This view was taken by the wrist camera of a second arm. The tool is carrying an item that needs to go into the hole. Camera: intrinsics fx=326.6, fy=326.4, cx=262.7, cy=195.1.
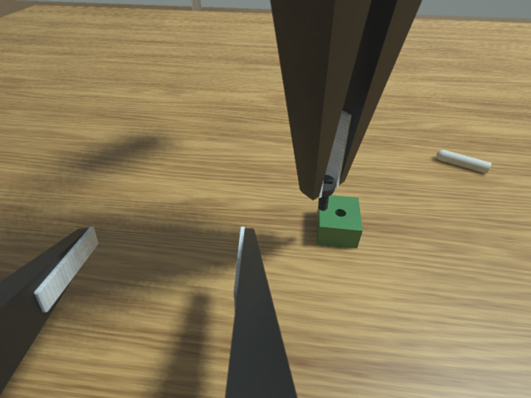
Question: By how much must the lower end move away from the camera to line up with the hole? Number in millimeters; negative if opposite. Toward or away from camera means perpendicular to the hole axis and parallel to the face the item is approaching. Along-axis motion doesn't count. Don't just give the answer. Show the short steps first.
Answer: Lower end at (322, 206), hole at (340, 212)
Gap along the axis ≈ 9.2 mm
Pushed straight in, it lands at (320, 219)
Its miss has a component of 10.8 px nearer to the camera
Scale that way ≈ 1.31 px/mm
Offset = 10.8 / 1.31 = 8.2 mm
So: 8.2

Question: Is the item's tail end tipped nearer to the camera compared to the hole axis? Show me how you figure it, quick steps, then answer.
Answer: If it were straight, the item would be seen about 47° from end-on
It's seen about 30° from end-on
Its tail end leans 47 - 30 = 17° nearer to the camera, so its lower end points further from the camera
So: Yes
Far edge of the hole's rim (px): (341, 209)
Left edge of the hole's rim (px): (334, 211)
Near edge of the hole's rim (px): (339, 216)
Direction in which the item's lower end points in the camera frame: [0.11, 0.52, 0.85]
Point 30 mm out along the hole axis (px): (350, 168)
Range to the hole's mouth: 18.1 cm
